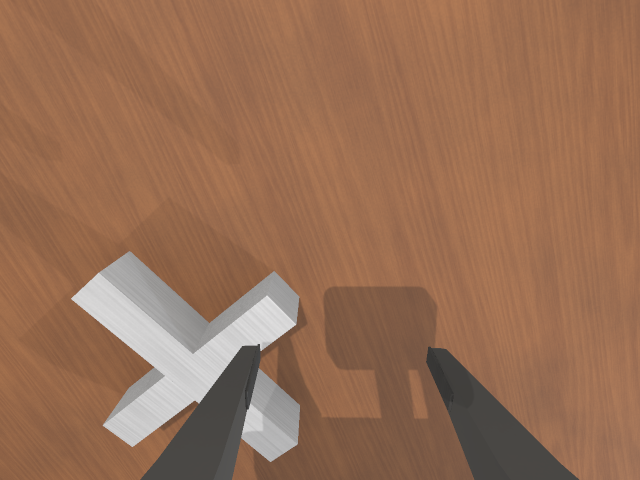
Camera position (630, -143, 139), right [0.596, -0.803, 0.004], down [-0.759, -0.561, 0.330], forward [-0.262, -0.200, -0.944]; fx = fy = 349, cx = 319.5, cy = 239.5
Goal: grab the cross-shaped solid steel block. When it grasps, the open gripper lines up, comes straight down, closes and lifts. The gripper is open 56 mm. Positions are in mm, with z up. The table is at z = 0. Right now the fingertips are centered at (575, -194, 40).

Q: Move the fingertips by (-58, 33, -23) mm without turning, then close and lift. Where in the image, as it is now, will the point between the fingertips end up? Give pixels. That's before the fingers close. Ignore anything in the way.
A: (193, 371)

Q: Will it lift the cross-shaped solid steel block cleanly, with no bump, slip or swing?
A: Yes

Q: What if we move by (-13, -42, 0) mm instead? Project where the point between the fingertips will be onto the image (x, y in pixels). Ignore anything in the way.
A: (412, 432)

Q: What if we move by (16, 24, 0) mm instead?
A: (313, 280)
